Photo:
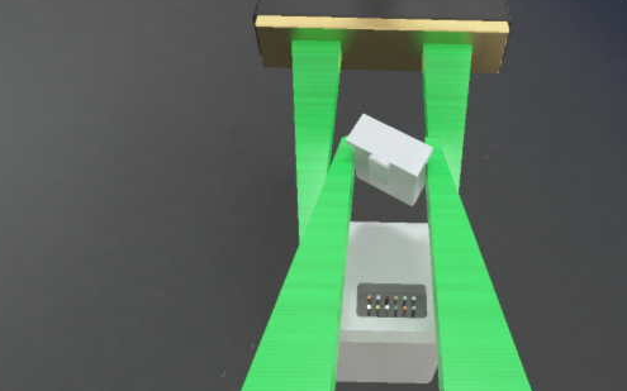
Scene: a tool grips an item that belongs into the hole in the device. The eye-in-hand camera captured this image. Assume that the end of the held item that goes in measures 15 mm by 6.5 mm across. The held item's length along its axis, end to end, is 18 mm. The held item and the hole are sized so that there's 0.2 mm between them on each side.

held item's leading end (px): (390, 179)
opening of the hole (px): (391, 300)
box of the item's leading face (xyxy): [355, 153, 425, 207]
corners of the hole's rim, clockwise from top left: (357, 282), (426, 284), (427, 318), (355, 316)
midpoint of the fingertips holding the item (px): (390, 146)
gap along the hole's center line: 13 mm
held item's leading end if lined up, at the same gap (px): (393, 278)
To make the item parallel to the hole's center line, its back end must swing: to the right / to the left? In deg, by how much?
2° right
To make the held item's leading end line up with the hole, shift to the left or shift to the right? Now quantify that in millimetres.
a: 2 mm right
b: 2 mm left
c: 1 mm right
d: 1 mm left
a
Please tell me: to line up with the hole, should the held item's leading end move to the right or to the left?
right
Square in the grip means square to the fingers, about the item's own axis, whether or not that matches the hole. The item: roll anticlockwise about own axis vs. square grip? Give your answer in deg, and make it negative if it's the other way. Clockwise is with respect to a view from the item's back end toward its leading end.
-28
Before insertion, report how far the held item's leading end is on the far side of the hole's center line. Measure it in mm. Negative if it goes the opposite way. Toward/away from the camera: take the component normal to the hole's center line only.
22
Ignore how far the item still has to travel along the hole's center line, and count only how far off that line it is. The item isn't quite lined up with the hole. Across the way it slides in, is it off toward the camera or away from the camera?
away
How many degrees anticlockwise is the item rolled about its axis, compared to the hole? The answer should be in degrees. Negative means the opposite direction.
-28
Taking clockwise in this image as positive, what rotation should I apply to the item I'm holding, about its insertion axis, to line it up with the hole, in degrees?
-28°
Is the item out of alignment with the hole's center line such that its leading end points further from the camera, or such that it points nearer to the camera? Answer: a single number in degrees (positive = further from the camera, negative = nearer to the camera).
6
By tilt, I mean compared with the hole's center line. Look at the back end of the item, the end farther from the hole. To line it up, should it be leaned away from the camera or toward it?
Away
